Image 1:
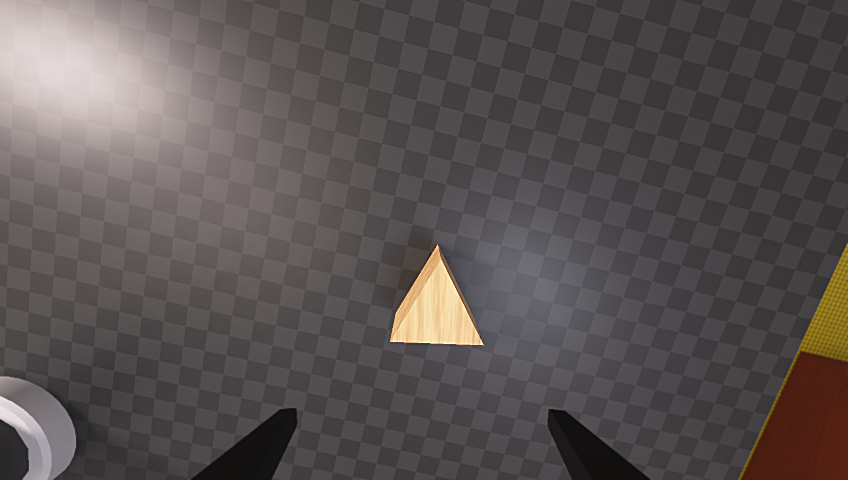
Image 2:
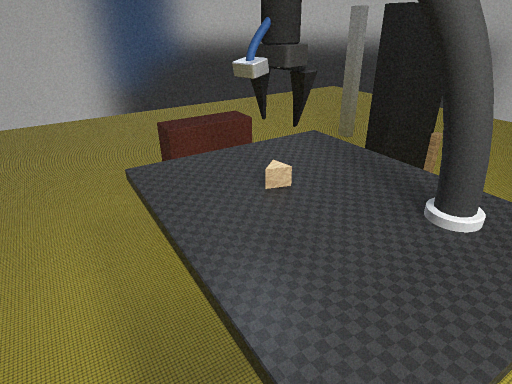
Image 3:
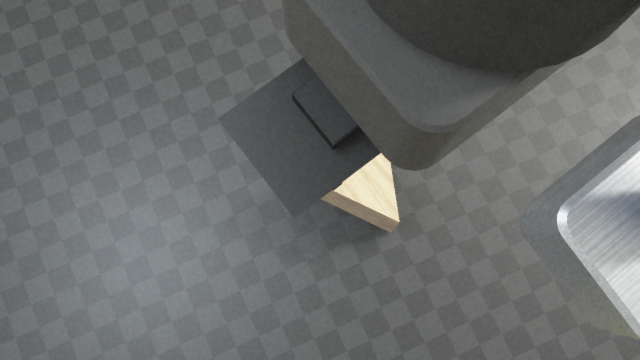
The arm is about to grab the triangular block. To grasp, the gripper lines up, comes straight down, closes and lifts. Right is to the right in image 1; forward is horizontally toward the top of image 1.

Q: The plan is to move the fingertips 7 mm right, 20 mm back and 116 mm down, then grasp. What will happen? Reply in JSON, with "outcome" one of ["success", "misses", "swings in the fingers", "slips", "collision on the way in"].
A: {"outcome": "success"}

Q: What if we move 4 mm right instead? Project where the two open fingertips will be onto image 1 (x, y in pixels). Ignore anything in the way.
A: (310, 415) and (561, 416)

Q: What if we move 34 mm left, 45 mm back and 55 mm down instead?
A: (272, 421) and (429, 422)
